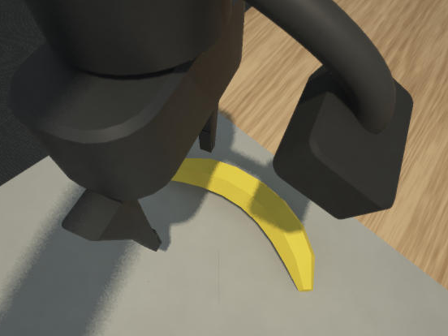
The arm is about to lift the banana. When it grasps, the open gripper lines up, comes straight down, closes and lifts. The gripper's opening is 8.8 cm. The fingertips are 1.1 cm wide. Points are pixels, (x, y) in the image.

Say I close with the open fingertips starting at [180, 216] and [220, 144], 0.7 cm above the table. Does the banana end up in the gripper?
Yes.
